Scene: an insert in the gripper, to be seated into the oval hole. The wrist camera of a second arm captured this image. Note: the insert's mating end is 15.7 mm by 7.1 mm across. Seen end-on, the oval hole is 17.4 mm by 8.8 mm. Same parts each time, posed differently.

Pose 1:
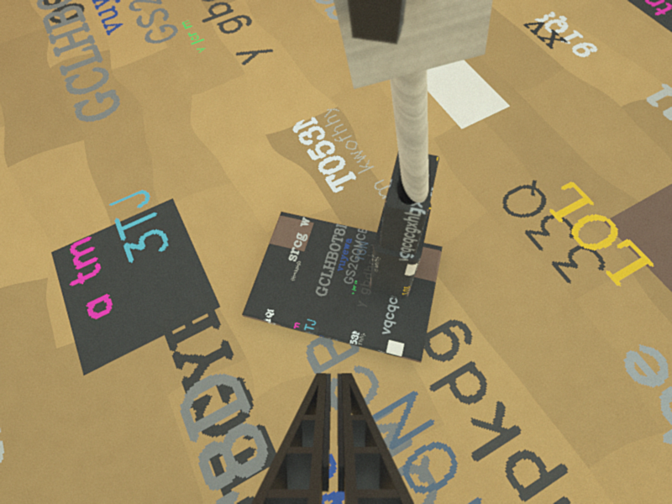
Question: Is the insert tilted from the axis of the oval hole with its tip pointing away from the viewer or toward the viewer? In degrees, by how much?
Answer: away, 6°
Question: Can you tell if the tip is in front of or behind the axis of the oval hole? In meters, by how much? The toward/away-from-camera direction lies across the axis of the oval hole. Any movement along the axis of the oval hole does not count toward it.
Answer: in front, 0.002 m
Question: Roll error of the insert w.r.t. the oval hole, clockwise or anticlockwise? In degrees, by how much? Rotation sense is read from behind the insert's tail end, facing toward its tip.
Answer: anticlockwise, 23°
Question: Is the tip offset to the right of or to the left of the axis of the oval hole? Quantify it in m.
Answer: 0.000 m
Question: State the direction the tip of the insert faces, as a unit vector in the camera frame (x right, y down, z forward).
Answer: [0.20, 0.38, 0.90]
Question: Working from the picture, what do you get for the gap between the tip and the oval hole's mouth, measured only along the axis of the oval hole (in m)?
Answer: 0.003 m

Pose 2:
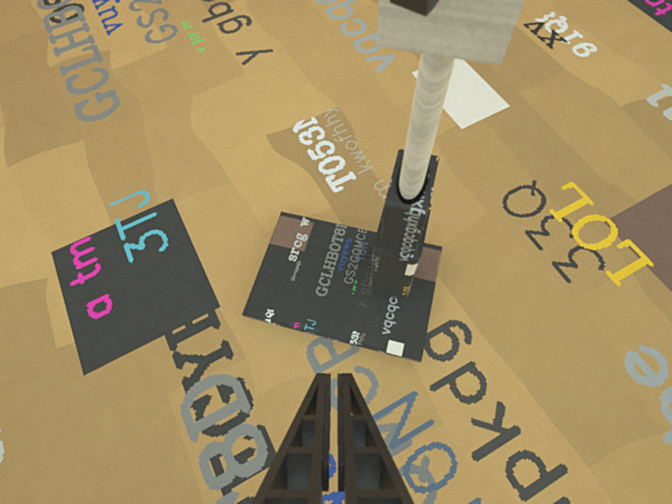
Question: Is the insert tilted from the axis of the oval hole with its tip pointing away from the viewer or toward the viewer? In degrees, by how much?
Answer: 0°
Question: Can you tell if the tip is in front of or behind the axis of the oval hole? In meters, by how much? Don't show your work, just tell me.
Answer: behind, 0.001 m
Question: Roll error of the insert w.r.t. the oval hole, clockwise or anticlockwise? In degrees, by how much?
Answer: 0°
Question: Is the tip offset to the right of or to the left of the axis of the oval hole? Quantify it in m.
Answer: 0.000 m
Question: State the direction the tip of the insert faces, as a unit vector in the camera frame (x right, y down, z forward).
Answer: [0.03, 0.44, 0.90]
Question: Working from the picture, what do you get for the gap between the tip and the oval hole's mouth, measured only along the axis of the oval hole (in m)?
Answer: 0.000 m

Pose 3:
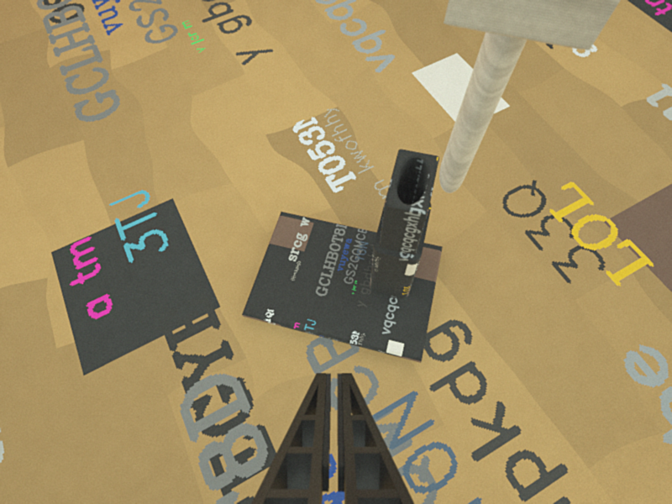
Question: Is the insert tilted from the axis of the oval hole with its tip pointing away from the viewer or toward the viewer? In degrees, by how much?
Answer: away, 2°
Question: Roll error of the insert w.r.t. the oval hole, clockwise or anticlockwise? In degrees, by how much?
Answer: clockwise, 2°
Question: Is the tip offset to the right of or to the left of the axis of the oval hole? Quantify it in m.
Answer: right, 0.010 m
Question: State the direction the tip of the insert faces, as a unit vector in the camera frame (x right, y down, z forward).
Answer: [0.03, 0.40, 0.92]
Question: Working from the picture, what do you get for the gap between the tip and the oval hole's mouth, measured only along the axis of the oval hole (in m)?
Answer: 0.009 m

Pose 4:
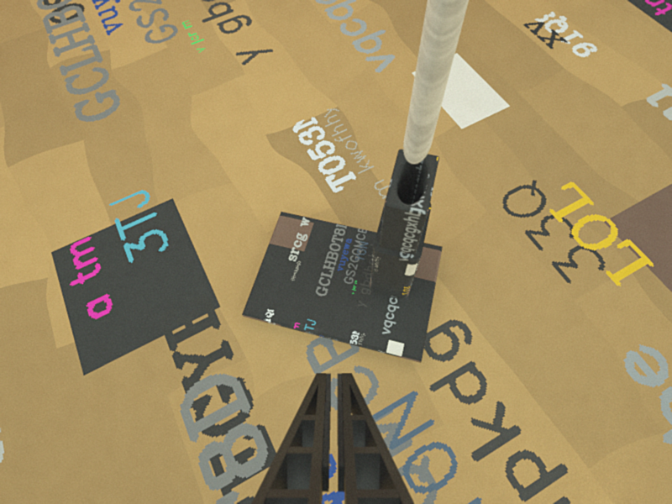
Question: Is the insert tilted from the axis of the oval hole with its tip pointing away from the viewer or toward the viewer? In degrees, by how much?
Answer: 0°
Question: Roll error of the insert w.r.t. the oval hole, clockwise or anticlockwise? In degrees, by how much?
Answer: 0°
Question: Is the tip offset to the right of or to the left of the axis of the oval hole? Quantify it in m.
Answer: left, 0.001 m
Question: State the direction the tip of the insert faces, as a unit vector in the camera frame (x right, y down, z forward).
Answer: [0.03, 0.44, 0.90]
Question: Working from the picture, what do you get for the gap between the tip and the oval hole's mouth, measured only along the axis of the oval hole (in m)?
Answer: 0.017 m

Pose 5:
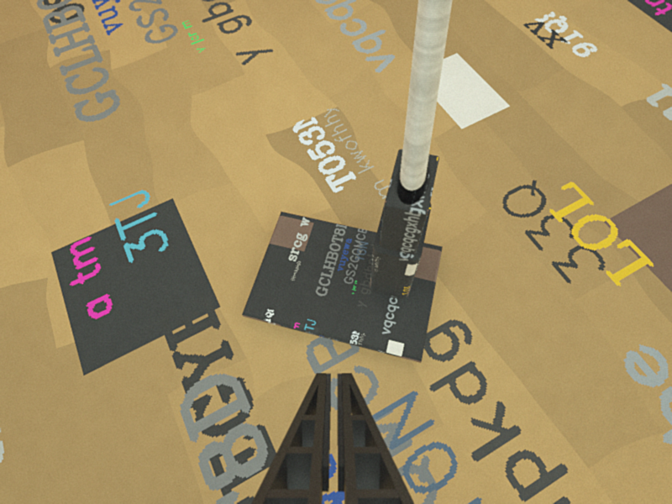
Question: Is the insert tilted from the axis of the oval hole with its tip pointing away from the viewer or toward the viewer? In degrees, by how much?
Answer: toward, 21°
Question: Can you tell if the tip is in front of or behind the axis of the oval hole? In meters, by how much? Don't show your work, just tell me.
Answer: in front, 0.002 m
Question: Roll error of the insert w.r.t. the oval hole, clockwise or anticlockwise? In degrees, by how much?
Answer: anticlockwise, 4°
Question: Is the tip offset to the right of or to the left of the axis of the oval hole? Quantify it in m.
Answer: 0.000 m
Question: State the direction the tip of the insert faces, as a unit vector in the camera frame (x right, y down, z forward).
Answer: [0.01, 0.74, 0.68]
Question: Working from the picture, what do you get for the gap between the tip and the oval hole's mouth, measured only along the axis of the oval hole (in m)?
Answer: 0.004 m

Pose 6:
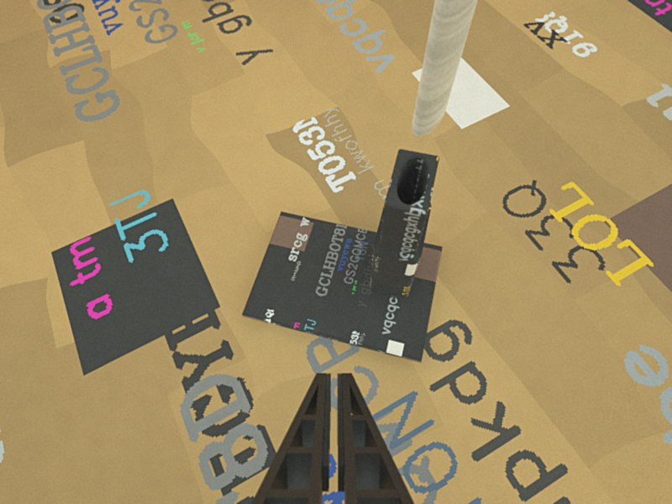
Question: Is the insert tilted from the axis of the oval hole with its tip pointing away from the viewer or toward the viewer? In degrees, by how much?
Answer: away, 4°
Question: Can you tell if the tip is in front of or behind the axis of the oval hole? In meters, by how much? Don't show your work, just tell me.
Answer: behind, 0.011 m
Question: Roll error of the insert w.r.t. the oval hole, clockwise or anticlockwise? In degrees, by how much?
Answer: clockwise, 17°
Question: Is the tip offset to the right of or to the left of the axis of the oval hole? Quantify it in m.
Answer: right, 0.001 m
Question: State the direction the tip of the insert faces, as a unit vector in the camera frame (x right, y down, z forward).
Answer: [0.05, 0.37, 0.93]
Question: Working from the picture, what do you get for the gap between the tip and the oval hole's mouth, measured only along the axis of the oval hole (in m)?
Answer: 0.015 m

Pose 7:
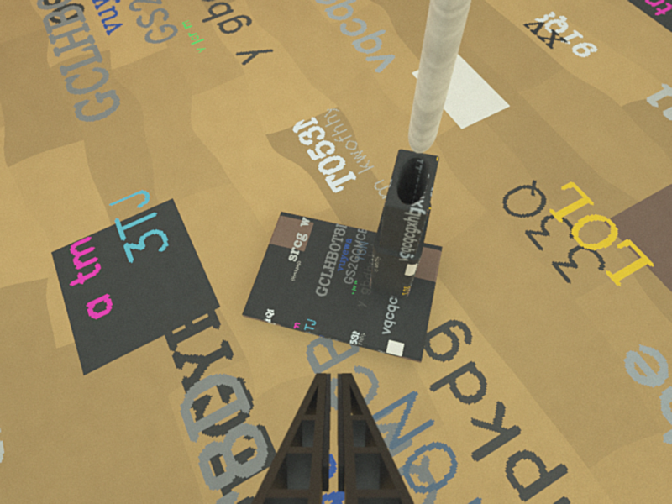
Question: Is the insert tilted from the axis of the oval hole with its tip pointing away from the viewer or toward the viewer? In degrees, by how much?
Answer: 0°
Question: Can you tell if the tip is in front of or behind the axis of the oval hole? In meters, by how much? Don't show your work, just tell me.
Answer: 0.000 m
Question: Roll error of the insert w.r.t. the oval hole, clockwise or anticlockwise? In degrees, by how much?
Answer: 0°
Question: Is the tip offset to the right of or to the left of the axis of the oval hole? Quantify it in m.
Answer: 0.000 m
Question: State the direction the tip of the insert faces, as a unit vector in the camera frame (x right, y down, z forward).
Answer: [0.04, 0.44, 0.90]
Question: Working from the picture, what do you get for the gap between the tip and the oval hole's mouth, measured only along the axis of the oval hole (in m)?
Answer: 0.021 m
